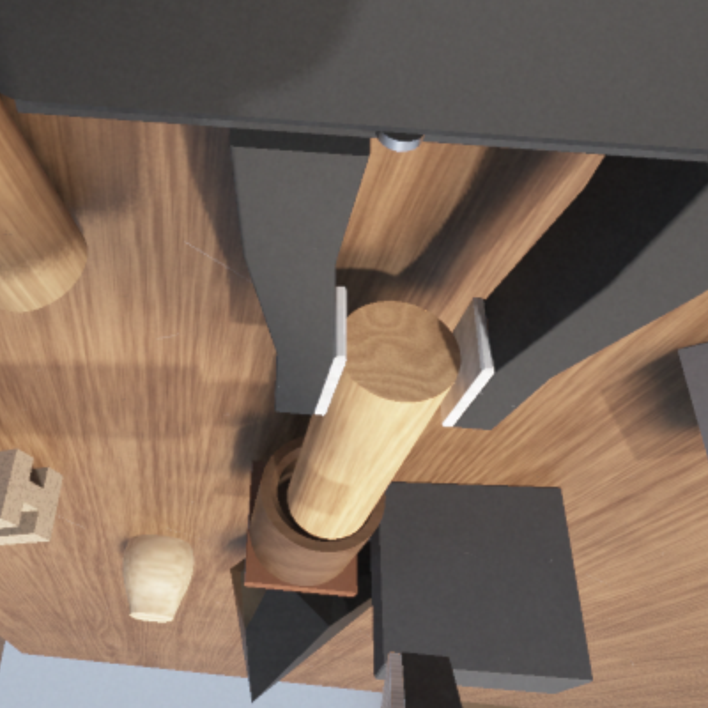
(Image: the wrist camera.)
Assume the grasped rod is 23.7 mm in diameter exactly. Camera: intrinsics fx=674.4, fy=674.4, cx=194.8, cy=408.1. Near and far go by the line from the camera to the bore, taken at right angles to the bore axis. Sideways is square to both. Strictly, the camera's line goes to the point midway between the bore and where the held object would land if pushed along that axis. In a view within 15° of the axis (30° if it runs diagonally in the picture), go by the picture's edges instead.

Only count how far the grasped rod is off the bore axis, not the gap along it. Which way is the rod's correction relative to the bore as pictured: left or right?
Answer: Left
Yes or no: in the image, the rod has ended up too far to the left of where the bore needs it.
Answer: No
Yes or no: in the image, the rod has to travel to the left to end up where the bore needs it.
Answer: Yes
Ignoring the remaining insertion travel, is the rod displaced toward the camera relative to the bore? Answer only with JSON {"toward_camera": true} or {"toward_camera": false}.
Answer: {"toward_camera": true}
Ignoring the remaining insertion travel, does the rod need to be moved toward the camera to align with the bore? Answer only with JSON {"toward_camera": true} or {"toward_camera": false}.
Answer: {"toward_camera": false}
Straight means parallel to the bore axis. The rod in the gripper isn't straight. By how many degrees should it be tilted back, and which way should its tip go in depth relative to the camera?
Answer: 1.9°, tip away from the camera
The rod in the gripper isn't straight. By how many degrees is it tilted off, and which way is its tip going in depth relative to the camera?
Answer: 1.9°, tip toward the camera
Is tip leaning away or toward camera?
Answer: toward
